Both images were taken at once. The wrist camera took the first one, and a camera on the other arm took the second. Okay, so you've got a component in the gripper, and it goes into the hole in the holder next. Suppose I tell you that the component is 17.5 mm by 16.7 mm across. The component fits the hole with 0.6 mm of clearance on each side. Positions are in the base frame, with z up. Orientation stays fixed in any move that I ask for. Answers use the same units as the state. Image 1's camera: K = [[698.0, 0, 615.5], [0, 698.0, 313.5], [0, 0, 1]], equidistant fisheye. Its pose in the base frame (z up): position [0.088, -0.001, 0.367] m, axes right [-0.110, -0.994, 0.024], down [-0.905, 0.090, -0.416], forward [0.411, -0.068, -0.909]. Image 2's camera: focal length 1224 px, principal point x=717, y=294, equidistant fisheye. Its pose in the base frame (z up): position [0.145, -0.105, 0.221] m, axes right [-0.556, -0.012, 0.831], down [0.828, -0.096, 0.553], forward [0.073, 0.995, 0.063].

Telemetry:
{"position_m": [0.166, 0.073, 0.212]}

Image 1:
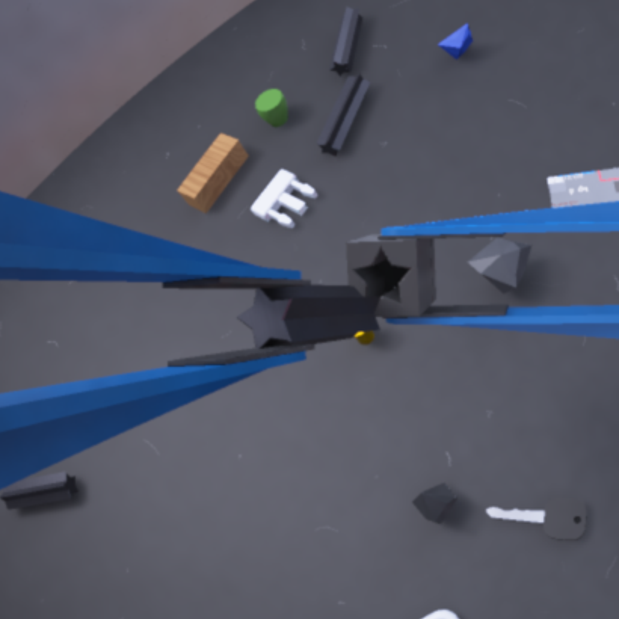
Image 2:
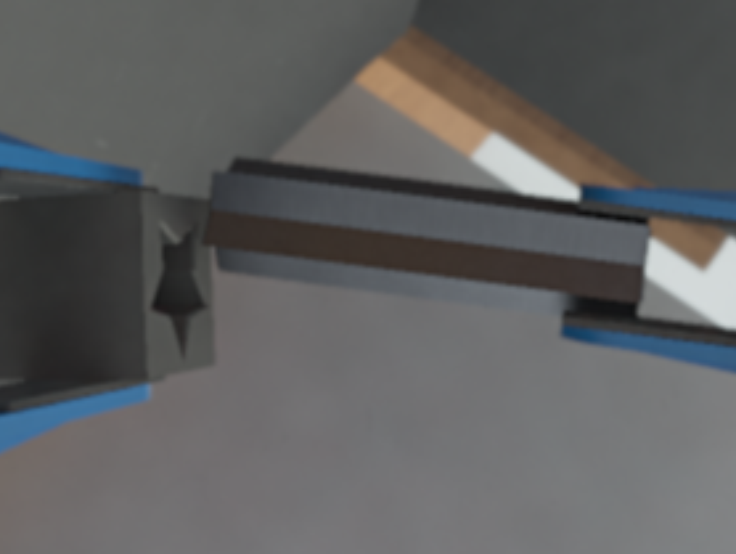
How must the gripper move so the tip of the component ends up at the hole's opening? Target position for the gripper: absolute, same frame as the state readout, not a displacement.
[0.176, 0.065, 0.215]
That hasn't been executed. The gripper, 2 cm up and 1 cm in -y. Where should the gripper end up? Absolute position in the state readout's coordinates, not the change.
[0.166, 0.063, 0.232]
